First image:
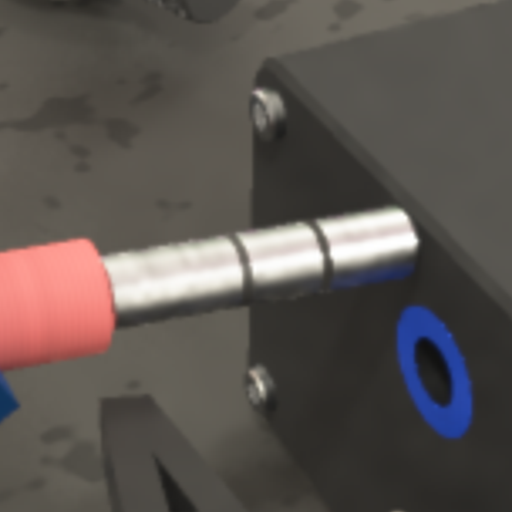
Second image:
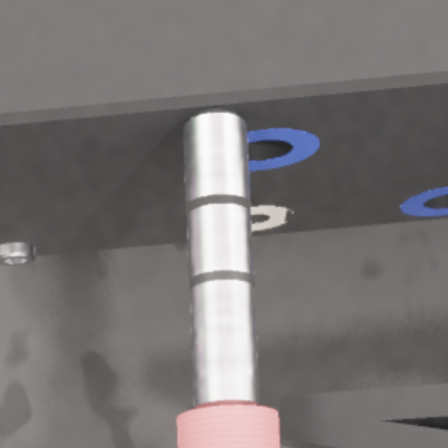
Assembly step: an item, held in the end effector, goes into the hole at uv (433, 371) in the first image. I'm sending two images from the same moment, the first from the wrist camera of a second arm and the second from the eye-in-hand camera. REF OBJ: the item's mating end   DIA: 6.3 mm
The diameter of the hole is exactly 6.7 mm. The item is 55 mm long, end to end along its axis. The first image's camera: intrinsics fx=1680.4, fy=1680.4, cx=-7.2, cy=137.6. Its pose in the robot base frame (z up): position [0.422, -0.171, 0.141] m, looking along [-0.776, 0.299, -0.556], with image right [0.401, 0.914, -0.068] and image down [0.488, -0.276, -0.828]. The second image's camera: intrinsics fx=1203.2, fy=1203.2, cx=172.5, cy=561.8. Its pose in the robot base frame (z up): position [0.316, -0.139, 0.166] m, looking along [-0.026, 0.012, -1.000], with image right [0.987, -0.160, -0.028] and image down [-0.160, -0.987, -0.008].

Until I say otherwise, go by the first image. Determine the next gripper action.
Tilt the item's back end 5 deg down in the image, pivoting on its leading end. Move the item 0.0119 m down in the image and 0.0043 m away from the camera. Then guide it straight in.
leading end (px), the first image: (407, 240)
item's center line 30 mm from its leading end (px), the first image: (92, 296)
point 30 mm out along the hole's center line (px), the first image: (129, 465)
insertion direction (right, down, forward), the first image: [0.94, -0.24, 0.24]
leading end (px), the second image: (214, 118)
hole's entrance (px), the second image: (262, 150)
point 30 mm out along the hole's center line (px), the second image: (286, 426)
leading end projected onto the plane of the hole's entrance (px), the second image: (214, 115)
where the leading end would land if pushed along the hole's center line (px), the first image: (411, 239)
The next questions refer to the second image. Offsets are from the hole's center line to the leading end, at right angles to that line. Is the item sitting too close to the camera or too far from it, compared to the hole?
Too close
